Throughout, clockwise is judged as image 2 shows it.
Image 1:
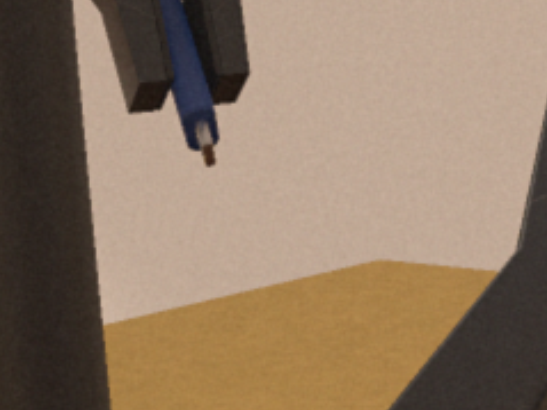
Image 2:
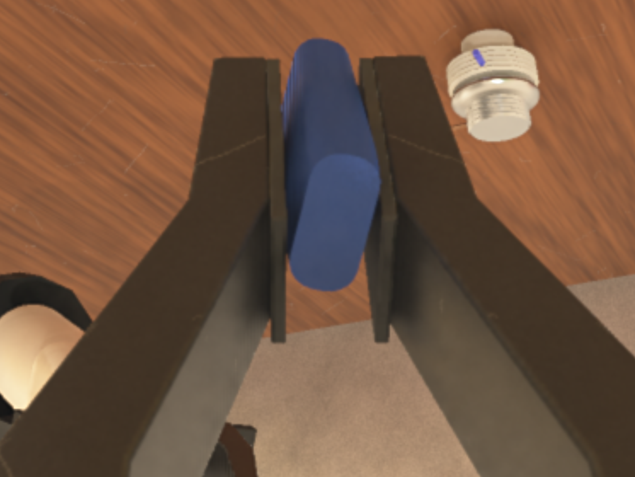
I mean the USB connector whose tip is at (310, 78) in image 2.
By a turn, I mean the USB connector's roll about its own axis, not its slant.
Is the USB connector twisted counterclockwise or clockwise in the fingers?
clockwise
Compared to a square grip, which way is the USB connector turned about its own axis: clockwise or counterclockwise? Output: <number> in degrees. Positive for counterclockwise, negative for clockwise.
-13
